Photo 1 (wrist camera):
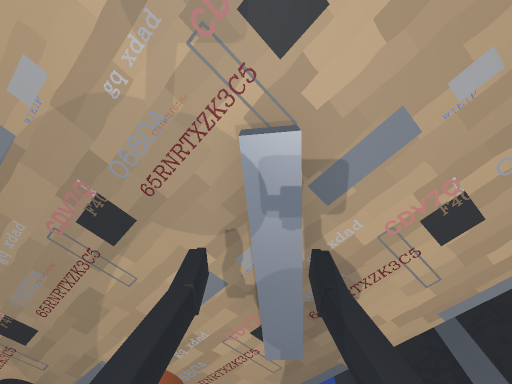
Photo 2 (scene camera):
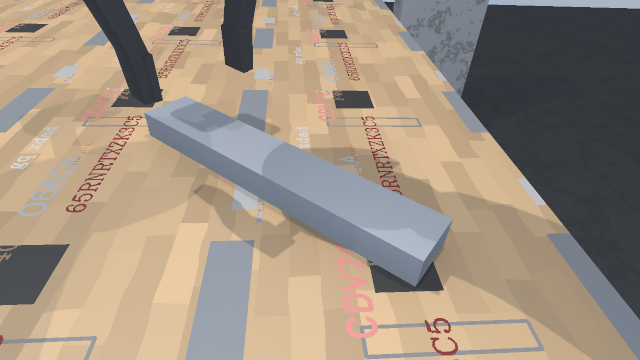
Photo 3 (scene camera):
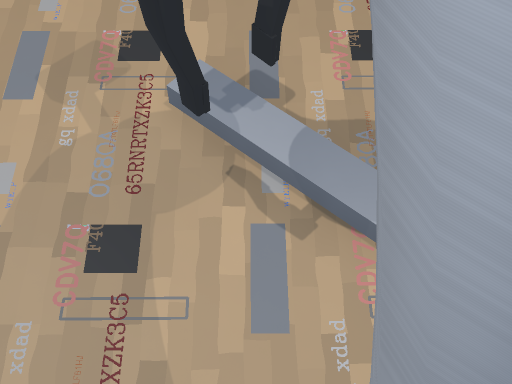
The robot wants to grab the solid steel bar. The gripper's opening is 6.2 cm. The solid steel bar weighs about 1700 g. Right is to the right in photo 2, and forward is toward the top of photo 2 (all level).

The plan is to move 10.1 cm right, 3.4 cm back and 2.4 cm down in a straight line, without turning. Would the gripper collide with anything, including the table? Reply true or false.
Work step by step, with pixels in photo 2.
Path of the gripper's tip: [197, 81] to [346, 143]
Height above the table: 6.6 cm to 4.2 cm
Nothing is in the way.
Answer: false
